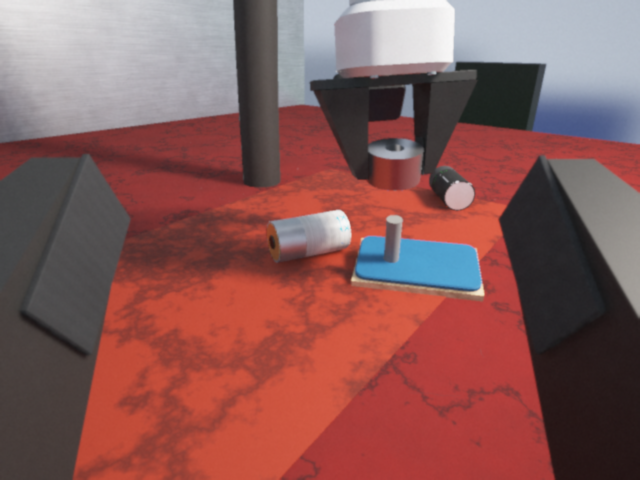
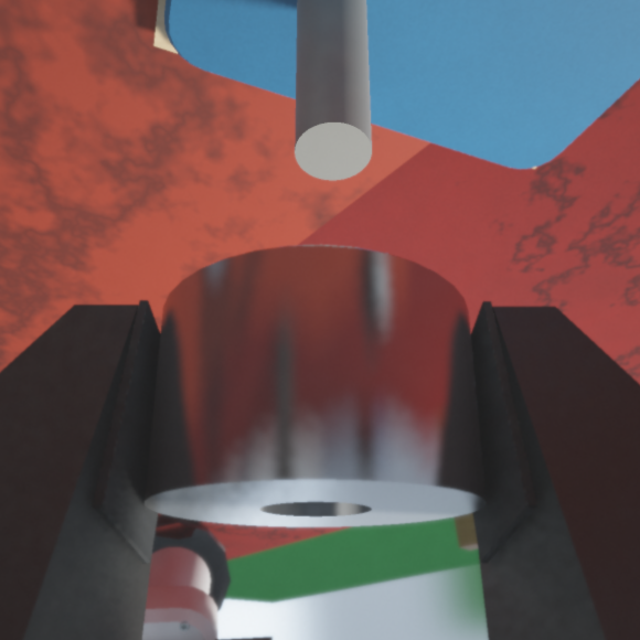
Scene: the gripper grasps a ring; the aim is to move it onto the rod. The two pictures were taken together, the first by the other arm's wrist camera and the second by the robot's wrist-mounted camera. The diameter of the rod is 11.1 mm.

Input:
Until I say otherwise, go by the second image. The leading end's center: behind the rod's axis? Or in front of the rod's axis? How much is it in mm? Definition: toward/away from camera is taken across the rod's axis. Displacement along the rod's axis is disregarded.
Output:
In front, 3.6 mm
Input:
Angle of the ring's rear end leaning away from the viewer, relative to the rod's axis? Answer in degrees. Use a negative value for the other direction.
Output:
0
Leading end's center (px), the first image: [392, 178]
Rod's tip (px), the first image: [394, 219]
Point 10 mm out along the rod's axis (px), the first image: [395, 206]
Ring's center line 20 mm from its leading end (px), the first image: [394, 150]
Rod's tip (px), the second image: [333, 153]
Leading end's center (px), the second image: [316, 330]
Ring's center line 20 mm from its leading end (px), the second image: [315, 495]
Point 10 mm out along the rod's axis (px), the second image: [333, 211]
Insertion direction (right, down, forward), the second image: [0.00, -0.95, 0.30]
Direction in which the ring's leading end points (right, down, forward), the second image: [0.00, -0.95, 0.30]
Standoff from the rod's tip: 29.9 mm
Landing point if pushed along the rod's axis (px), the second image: [316, 133]
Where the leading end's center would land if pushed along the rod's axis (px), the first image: [389, 217]
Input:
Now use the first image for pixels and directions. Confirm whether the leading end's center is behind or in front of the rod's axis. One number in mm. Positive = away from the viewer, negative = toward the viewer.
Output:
2.6
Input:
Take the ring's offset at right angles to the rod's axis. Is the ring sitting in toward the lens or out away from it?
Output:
out
